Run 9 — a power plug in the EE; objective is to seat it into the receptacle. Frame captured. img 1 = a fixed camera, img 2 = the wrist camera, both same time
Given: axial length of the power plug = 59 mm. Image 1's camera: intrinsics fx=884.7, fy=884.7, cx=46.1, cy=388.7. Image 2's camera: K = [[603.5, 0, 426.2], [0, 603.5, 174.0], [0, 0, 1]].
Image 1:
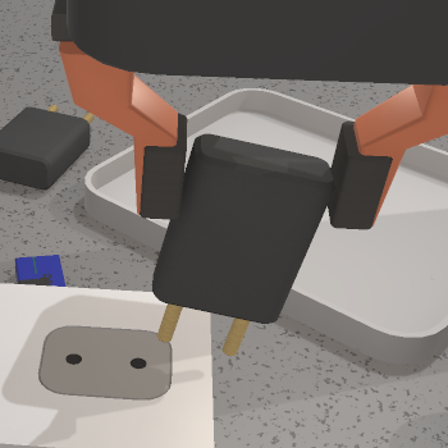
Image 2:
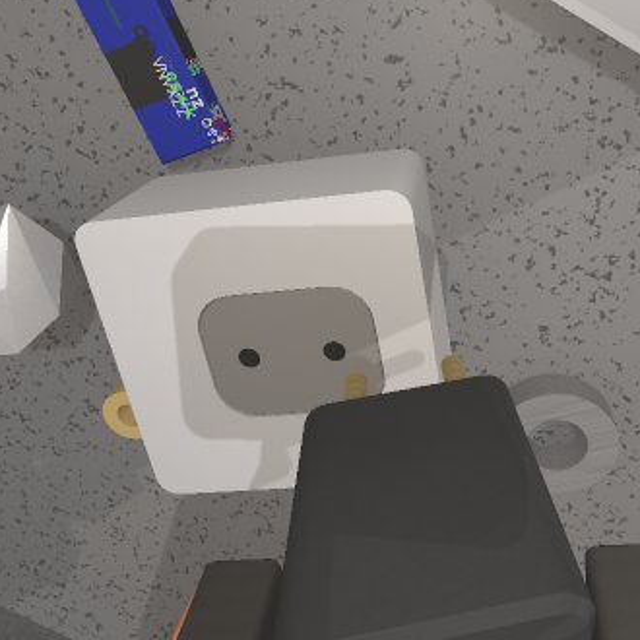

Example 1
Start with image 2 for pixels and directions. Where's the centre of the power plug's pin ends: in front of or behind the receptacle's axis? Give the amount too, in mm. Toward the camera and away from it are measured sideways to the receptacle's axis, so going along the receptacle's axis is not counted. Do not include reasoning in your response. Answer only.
in front, 11 mm

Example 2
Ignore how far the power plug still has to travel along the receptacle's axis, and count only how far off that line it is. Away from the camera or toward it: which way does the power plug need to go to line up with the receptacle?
away

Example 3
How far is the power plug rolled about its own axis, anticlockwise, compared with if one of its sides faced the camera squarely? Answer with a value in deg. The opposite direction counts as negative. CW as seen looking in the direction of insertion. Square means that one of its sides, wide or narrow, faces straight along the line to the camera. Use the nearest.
3

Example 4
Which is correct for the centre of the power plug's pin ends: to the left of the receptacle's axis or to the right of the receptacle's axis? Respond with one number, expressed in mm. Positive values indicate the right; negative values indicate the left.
23

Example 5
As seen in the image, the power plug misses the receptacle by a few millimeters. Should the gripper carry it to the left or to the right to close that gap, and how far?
To the left, 23 mm

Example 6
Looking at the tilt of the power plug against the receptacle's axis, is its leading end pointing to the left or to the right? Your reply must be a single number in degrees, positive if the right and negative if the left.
-8

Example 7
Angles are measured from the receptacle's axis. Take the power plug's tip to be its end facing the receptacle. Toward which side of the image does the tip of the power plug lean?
Left

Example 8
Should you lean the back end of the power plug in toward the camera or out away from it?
away
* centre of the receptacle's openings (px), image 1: [106, 361]
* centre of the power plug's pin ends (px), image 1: [196, 345]
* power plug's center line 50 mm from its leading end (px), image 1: [254, 190]
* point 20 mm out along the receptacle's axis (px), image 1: [108, 307]
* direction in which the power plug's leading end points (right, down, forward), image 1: [-0.17, 0.74, 0.65]
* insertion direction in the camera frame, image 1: [0.01, 0.73, 0.69]
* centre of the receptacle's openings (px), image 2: [291, 354]
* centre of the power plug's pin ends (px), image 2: [404, 372]
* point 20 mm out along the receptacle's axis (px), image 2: [260, 419]
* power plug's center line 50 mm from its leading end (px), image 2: [432, 609]
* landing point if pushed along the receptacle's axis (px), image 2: [408, 346]
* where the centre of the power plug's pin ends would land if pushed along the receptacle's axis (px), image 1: [193, 367]
